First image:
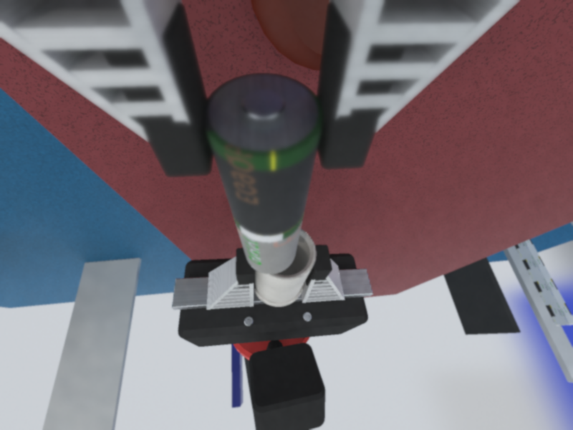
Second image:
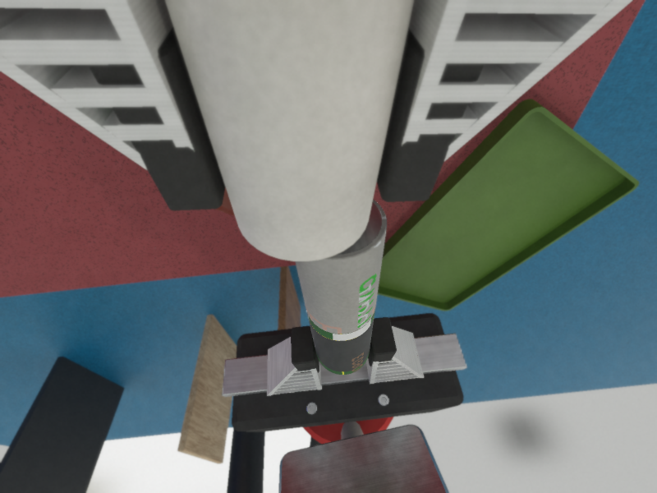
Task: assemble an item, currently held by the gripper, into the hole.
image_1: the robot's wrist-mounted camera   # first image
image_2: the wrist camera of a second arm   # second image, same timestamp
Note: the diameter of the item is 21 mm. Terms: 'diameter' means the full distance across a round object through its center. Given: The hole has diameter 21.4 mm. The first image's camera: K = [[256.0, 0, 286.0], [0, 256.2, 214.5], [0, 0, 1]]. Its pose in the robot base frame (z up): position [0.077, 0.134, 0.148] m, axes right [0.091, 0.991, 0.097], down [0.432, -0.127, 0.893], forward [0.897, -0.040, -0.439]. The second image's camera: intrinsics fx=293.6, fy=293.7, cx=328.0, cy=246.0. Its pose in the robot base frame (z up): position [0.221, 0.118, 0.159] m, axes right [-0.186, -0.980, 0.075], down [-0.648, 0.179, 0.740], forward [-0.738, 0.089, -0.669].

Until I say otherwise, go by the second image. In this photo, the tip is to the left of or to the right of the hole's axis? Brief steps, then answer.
Tip at [336, 219], hole at [303, 208]
Gap along the axis ≈ 2.9 mm
Pushed straight in, it lands at [337, 209]
Its miss has a component of 33.8 px right
Scale that way ≈ 4.92 px/mm
Offset = 33.8 / 4.92 = 6.9 mm
Answer: right
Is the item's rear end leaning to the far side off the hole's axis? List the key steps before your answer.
Tip at [336, 219]
50 mm back along its center line: [341, 324]
If it were straight, that would be at [329, 316]
The difference has a component of 7.8 px to the near side
At about 2.76 px/mm, that's 7.8 / 2.76 = 2.8 mm
Its rear end leans asin(2.8 / 50) = 3° that way, so its tip points to the far side
Answer: no
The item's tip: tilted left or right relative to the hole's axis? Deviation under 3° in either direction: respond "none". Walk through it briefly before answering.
Tip at [336, 219]
50 mm back along its center line: [341, 324]
If it were straight, that would be at [329, 316]
The difference has a component of 12.1 px right
At about 2.9 px/mm, that's 12.1 / 2.9 = 4.2 mm
Its rear end leans asin(4.2 / 50) = 5° that way, so its tip points left
Answer: left
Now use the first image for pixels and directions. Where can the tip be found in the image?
[270, 249]
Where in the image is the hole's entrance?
[286, 250]
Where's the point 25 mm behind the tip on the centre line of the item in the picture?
[269, 222]
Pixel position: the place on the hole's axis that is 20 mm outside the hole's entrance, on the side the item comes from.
[292, 227]
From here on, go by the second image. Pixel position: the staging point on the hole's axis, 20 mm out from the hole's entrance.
[306, 263]
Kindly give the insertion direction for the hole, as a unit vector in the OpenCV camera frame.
[0.03, -0.60, -0.80]
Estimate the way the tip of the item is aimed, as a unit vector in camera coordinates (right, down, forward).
[-0.05, -0.65, -0.76]
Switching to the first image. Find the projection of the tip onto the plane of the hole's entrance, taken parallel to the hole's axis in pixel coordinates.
[270, 252]
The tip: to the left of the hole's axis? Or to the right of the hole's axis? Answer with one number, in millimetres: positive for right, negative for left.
-6.4
